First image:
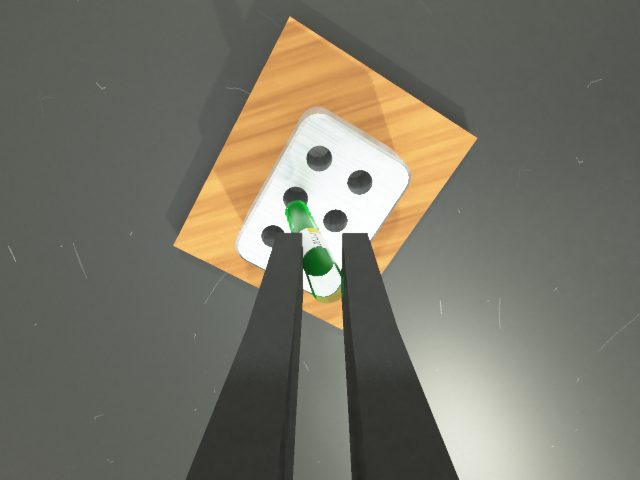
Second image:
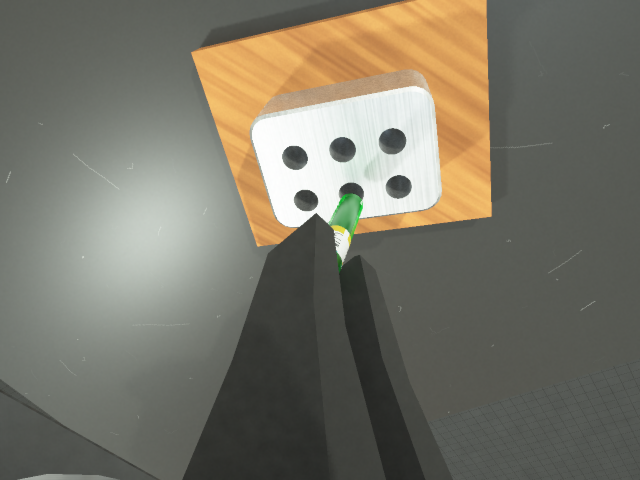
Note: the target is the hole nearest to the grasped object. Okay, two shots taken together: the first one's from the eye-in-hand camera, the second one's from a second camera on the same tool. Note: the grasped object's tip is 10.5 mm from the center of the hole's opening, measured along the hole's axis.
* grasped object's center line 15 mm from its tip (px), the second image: (344, 220)
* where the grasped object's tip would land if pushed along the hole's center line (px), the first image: (297, 202)
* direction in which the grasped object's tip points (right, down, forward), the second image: [0.22, -0.42, 0.88]
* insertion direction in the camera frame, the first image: [-0.02, -0.37, 0.93]
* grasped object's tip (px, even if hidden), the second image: (351, 204)
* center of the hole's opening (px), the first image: (295, 198)
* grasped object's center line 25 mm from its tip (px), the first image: (307, 236)
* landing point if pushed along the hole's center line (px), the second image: (353, 190)
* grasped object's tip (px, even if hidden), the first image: (296, 211)
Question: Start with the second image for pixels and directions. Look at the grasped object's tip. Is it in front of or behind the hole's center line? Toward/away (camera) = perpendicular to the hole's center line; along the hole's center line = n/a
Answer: in front
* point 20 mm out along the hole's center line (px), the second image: (348, 220)
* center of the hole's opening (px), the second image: (351, 194)
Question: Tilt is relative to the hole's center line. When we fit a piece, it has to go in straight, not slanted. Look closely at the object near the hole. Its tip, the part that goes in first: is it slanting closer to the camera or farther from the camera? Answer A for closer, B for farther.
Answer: B
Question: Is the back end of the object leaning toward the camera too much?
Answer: Yes
